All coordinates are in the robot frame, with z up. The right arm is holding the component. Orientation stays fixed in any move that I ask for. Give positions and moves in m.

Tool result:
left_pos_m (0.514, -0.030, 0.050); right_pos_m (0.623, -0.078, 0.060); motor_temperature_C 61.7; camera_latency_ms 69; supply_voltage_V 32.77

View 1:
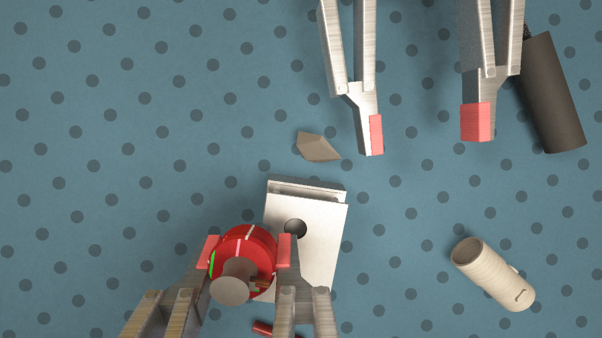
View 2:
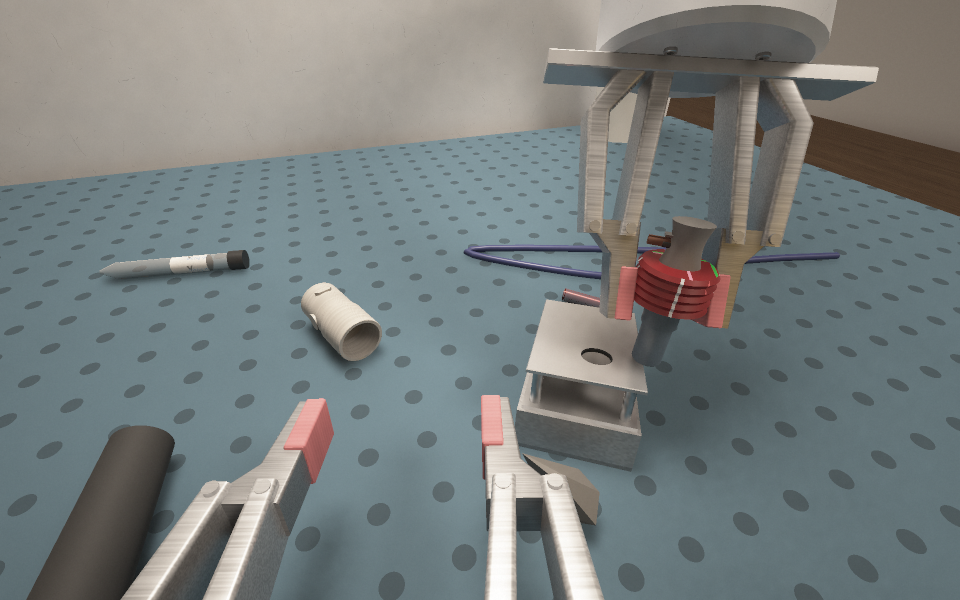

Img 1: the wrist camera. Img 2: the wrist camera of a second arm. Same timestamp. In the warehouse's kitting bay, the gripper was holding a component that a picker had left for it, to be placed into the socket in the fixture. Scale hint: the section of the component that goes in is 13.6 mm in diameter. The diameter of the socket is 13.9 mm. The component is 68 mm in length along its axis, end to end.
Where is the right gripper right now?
(0.623, -0.078, 0.060)
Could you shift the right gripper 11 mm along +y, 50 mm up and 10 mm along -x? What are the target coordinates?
(0.613, -0.067, 0.110)
